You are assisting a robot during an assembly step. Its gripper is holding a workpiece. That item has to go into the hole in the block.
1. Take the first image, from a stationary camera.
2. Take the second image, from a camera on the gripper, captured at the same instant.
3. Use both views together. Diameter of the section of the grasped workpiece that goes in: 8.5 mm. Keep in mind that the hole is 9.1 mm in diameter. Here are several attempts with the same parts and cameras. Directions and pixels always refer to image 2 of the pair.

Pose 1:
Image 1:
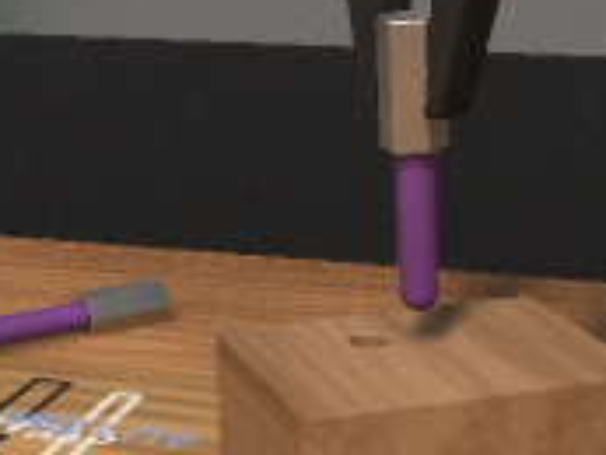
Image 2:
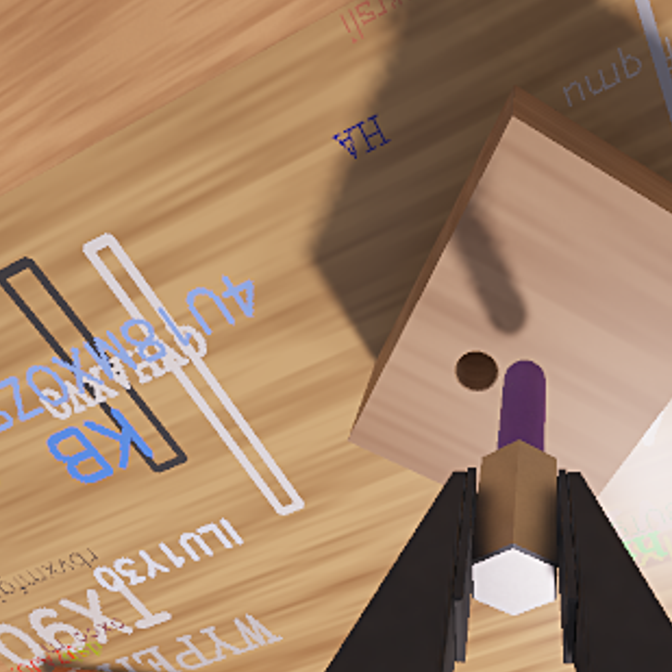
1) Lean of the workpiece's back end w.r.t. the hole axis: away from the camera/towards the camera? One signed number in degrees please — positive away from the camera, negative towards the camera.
+4
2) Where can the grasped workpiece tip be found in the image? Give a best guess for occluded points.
x=525, y=371

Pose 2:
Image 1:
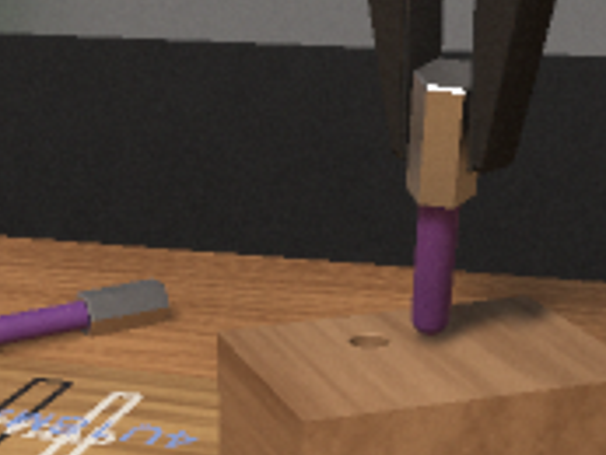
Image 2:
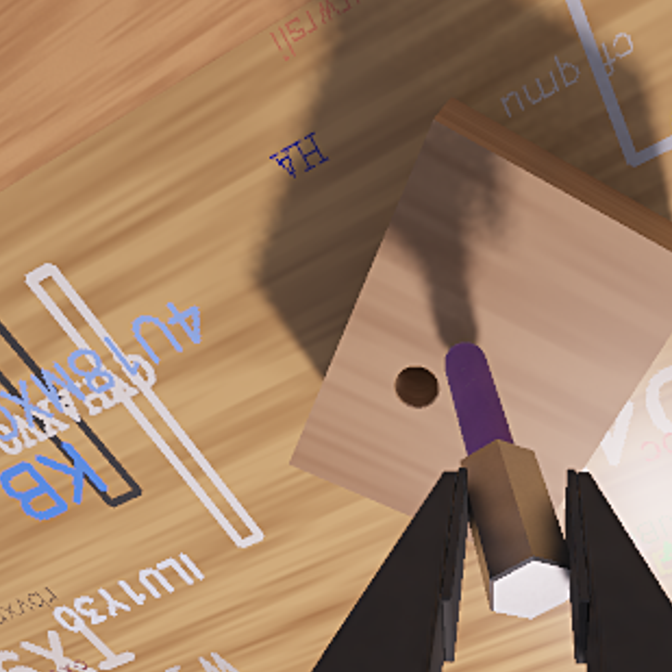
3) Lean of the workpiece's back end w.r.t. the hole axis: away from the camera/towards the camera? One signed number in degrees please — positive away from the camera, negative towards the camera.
+9
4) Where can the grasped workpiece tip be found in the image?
x=462, y=352

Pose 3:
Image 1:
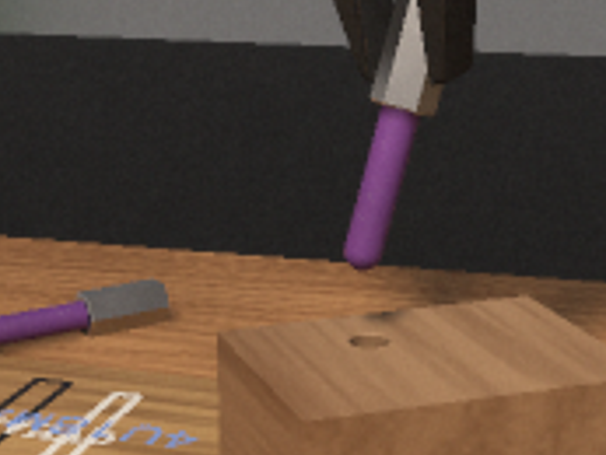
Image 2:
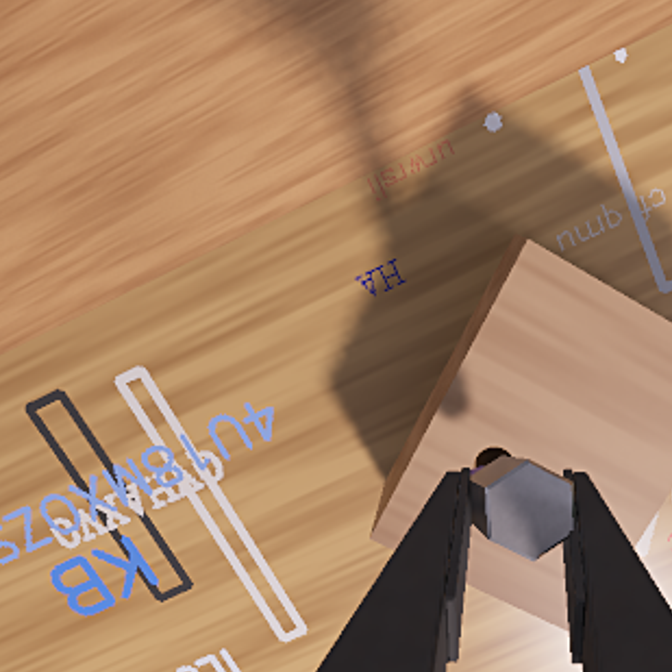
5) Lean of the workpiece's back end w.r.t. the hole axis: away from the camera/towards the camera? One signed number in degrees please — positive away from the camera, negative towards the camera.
-15
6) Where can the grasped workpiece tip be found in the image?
x=479, y=485

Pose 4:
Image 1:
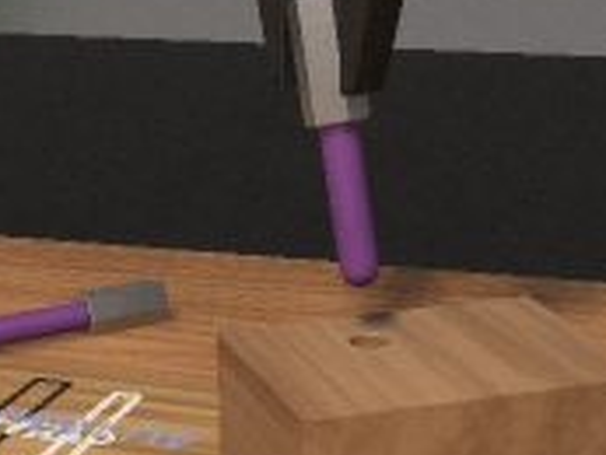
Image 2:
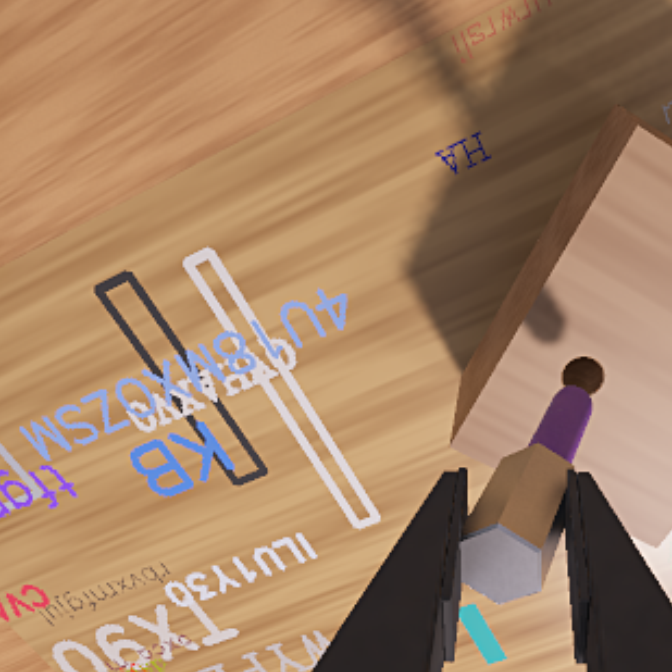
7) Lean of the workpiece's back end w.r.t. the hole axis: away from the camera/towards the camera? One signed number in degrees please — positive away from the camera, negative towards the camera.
-4
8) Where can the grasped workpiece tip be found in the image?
x=575, y=399

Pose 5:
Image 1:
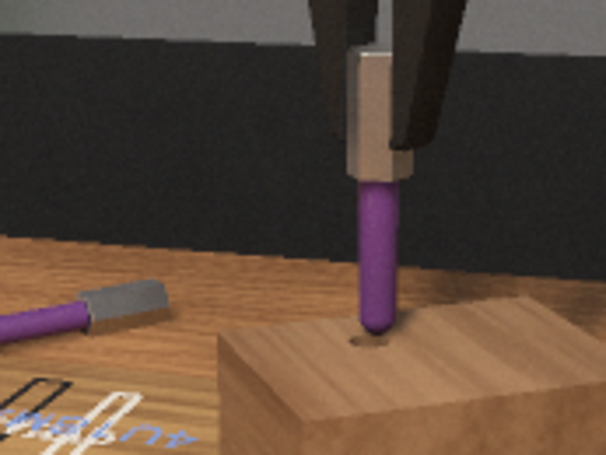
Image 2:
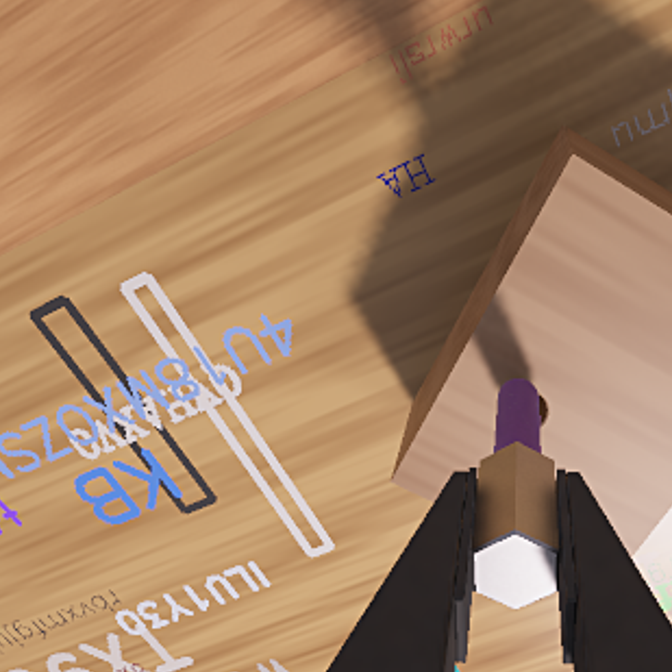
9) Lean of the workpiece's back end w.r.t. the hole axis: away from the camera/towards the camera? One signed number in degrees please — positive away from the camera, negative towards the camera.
0
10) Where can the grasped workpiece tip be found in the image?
x=518, y=390

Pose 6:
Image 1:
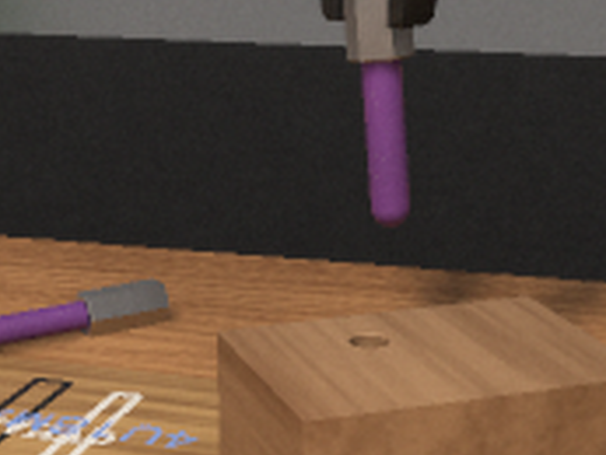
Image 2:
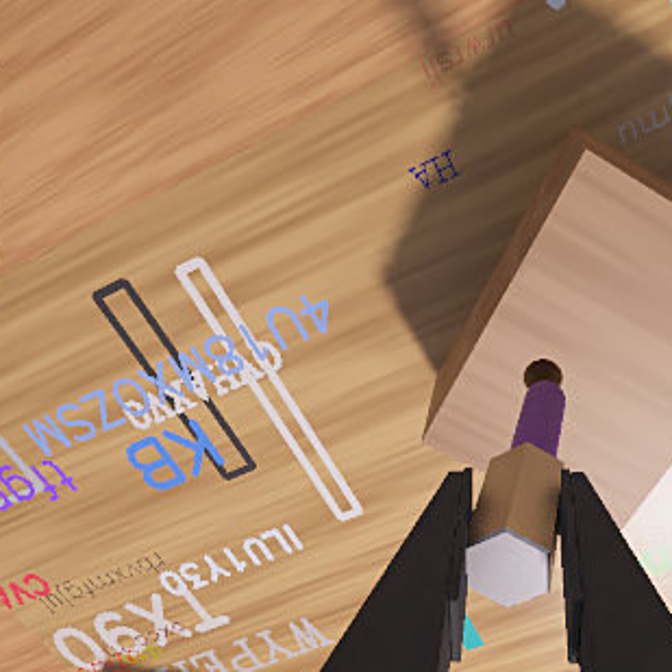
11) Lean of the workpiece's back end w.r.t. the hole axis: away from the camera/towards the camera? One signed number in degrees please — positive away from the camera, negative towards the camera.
-1
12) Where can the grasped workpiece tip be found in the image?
x=546, y=393
